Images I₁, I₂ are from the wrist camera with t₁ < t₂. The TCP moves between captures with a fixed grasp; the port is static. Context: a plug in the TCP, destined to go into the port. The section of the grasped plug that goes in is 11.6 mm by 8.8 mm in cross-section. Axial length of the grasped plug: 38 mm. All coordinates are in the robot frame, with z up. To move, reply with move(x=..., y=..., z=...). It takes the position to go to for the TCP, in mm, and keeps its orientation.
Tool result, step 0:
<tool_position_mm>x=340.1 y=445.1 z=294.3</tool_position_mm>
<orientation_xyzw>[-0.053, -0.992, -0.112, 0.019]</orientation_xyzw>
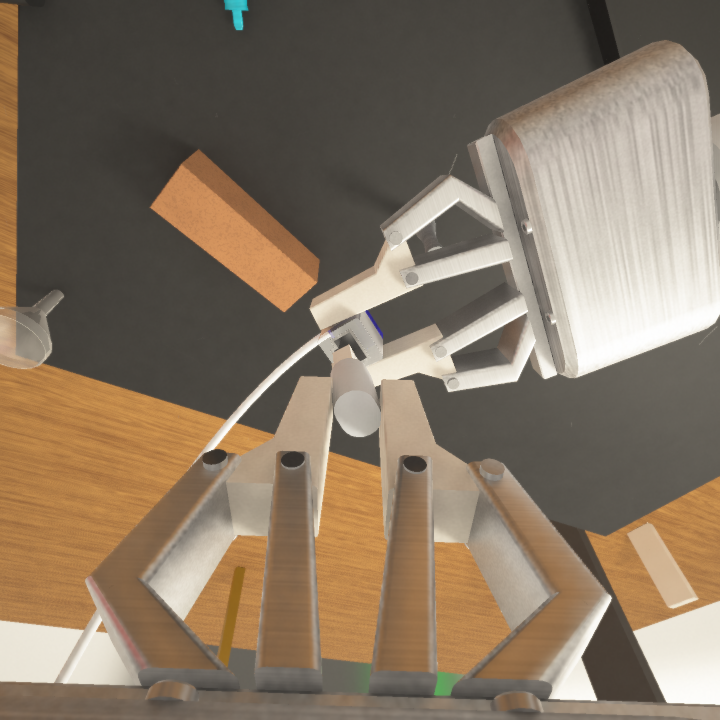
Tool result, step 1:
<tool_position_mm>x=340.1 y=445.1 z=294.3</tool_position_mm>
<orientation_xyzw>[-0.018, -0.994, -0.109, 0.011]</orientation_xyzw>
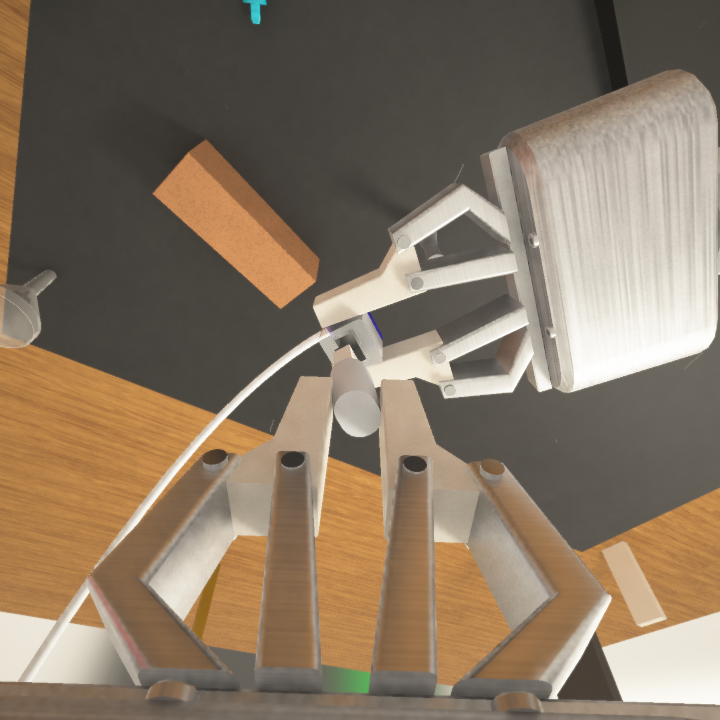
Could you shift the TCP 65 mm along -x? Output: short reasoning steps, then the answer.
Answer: Now at x=340.1 y=445.1 z=294.3
Move by x=-65.0 y=0.0 z=0.0
x: 340.1 - 65.0 = 275.1
y: 445.1 + 0.0 = 445.1
z: 294.3 + 0.0 = 294.3
Answer: move(x=275.1, y=445.1, z=294.3)
